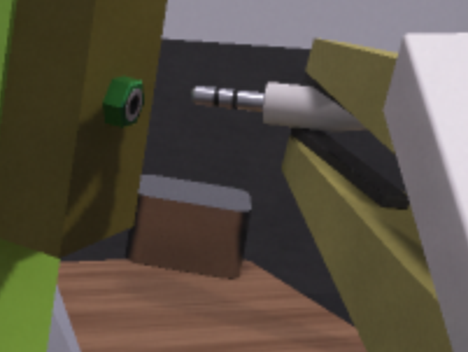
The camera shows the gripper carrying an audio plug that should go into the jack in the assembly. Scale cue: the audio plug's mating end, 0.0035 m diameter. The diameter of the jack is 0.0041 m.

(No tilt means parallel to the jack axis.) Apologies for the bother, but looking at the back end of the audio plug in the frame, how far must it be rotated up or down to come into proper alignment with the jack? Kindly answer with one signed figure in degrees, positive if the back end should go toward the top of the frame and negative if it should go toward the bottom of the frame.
-8°

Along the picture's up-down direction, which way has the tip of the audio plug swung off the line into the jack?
Downward

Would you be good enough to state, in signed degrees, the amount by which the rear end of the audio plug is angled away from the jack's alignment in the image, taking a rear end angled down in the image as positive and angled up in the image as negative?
-8°

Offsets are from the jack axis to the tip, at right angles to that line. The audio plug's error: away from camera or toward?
Away from the camera.

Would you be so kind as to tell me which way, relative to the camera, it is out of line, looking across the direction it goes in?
Away from the camera

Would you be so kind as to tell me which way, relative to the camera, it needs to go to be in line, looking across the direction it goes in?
Toward the camera

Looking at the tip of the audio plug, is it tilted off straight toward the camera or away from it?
Toward

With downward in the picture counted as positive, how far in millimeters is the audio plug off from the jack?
-4.7 mm

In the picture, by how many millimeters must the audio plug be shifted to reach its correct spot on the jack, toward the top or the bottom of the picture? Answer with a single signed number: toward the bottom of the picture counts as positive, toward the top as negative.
+4.7 mm
